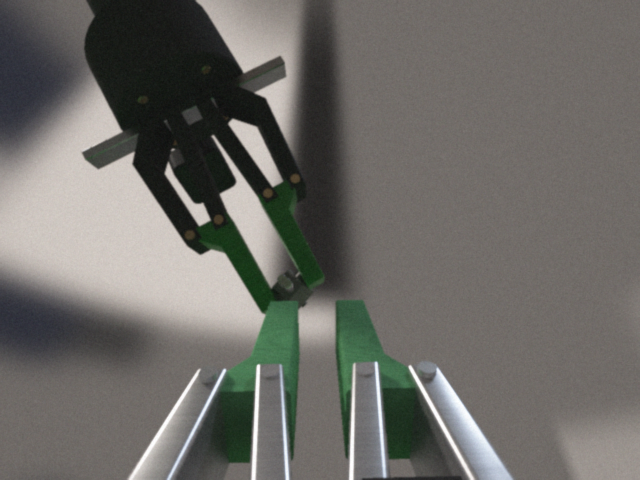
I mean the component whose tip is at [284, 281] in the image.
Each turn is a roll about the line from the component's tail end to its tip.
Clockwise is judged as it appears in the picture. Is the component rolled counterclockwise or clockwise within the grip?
counterclockwise
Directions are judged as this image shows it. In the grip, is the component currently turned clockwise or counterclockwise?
counterclockwise
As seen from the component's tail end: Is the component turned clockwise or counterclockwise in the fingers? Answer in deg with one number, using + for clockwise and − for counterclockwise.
18.2
